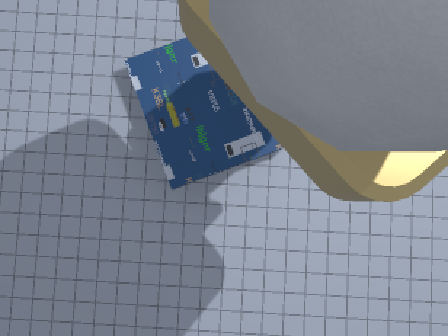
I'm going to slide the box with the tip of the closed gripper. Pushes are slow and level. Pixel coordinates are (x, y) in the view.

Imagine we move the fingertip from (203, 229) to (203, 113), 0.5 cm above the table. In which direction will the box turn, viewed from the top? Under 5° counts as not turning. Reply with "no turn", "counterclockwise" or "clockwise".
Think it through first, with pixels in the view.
In the view, it goes mostly up.
The center of mass is at (204, 105).
The push's line passes through the center of mass.
Pushing up, through the center of mass, slides it with almost no turn.
Answer: no turn
